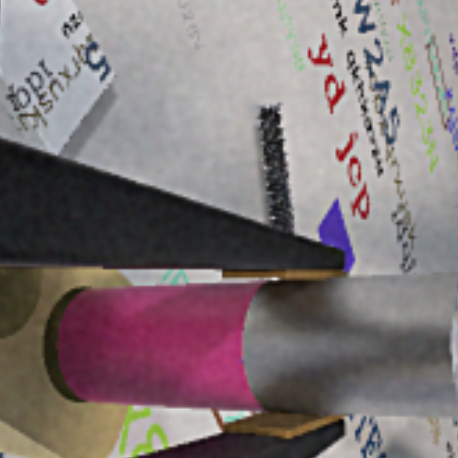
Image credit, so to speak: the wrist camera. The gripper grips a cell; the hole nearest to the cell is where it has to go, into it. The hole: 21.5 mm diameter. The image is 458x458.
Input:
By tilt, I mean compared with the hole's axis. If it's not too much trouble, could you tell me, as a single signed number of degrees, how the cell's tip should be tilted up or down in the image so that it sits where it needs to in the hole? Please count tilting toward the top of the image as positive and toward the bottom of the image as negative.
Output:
+2°
